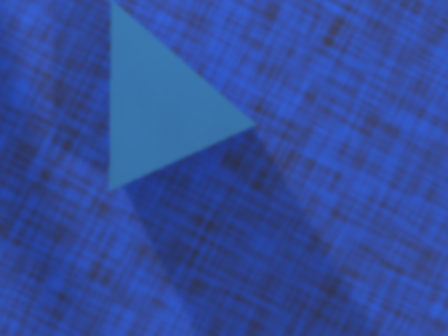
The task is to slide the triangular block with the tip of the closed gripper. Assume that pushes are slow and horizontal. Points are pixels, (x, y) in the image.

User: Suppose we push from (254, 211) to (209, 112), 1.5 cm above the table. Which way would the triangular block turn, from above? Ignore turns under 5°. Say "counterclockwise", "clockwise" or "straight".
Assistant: counterclockwise
